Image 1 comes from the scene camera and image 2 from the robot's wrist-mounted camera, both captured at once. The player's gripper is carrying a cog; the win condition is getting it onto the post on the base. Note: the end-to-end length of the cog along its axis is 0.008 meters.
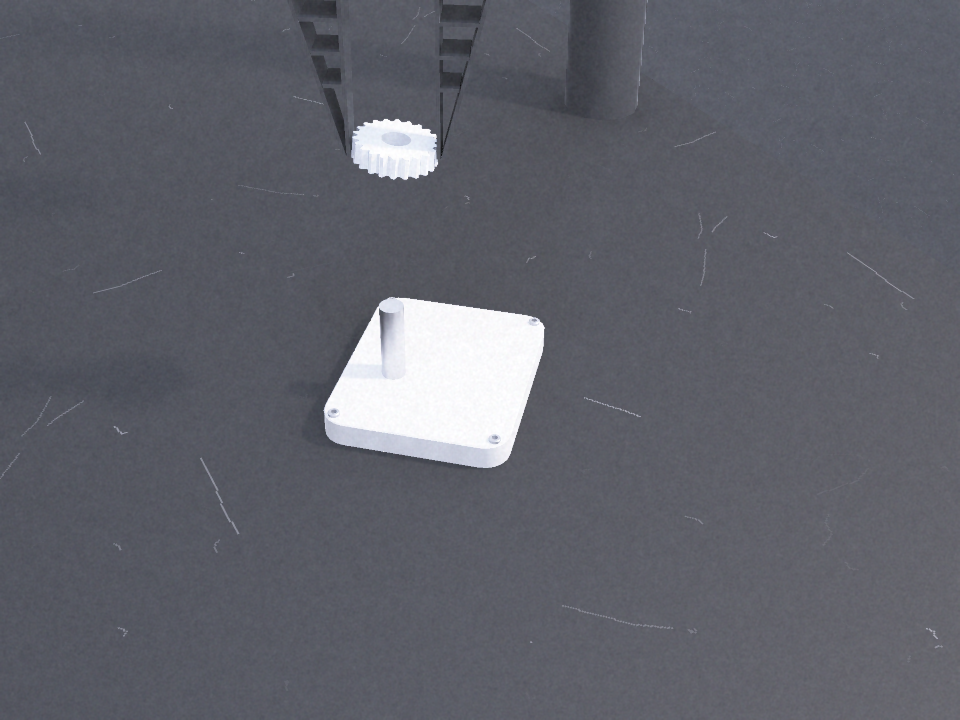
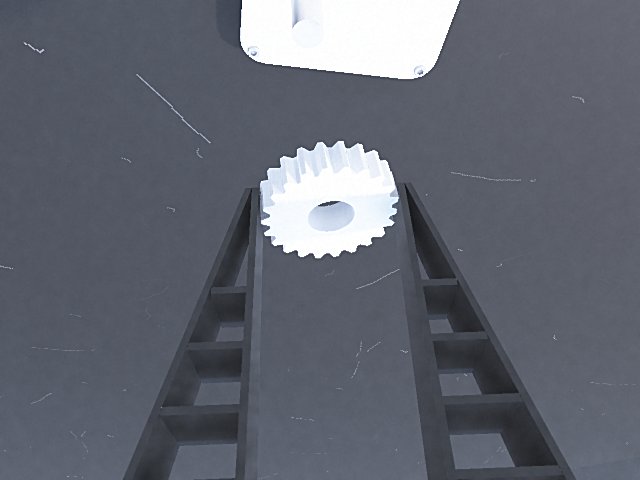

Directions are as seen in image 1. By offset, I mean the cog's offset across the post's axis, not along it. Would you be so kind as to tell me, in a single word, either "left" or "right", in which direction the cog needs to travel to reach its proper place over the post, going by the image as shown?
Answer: left

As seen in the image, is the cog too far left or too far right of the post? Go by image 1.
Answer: Too far right

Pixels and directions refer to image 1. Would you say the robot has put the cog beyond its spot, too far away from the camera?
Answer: Yes

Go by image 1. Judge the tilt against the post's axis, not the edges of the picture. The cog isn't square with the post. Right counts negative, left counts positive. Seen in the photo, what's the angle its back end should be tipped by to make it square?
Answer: 6°

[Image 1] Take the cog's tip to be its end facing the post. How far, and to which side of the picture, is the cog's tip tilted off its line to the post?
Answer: 6° to the left

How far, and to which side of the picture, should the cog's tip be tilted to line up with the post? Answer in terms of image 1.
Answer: 6° to the right
